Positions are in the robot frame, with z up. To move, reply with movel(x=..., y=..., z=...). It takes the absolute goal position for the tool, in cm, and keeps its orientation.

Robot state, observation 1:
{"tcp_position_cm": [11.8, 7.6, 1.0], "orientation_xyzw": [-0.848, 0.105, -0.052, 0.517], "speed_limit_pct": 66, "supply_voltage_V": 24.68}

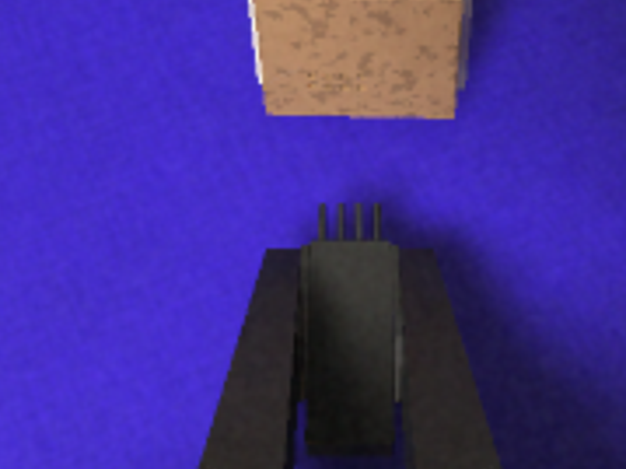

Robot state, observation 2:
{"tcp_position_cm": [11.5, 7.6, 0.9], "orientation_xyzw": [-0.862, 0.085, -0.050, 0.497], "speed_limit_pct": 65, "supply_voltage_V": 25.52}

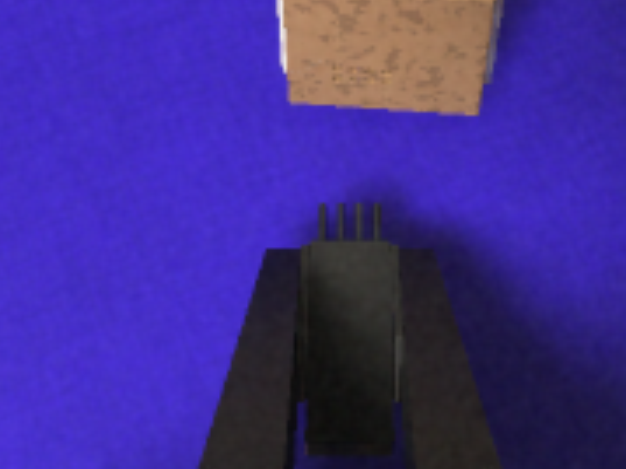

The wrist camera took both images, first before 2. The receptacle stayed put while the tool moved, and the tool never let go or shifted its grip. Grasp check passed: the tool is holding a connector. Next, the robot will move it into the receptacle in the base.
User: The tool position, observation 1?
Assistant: [11.8, 7.6, 1.0]
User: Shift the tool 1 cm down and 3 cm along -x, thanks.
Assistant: movel(x=8.5, y=7.6, z=-0.1)
